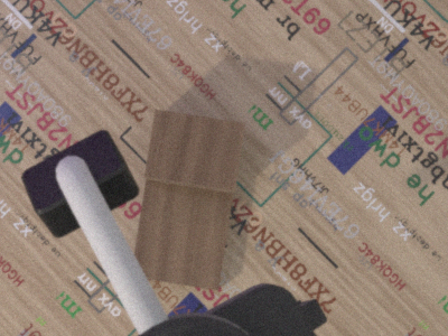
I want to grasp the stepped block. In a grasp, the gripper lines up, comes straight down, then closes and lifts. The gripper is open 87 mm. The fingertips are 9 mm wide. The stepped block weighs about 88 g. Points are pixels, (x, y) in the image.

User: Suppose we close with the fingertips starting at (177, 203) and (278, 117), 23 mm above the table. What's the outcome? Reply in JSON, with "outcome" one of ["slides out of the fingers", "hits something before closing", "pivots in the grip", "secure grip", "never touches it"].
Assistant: {"outcome": "slides out of the fingers"}
